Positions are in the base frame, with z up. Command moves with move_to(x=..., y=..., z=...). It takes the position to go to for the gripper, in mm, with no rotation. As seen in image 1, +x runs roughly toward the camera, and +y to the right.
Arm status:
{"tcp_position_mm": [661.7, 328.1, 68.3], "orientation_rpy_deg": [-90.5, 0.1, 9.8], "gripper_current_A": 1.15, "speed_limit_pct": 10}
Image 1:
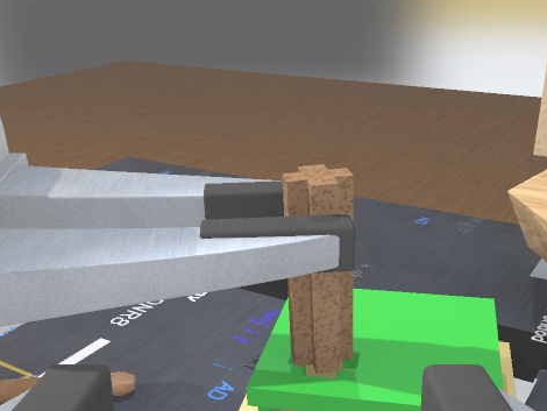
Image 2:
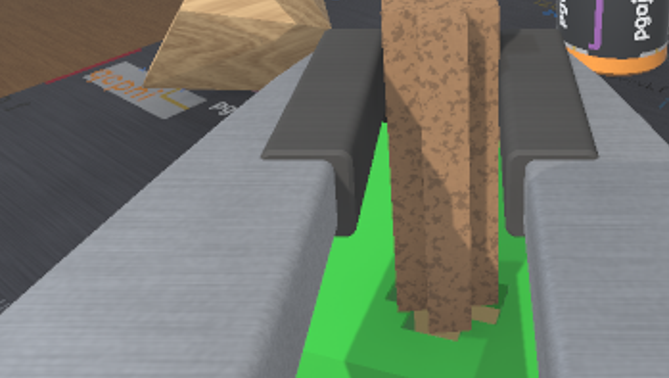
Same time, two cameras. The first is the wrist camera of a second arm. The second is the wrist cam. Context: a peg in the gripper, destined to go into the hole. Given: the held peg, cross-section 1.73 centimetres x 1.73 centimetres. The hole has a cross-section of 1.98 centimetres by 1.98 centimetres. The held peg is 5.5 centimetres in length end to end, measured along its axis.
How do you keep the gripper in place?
move_to(x=661.7, y=328.1, z=68.3)
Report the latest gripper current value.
1.15 A
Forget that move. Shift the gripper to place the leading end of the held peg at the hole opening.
move_to(x=661.8, y=328.9, z=68.0)
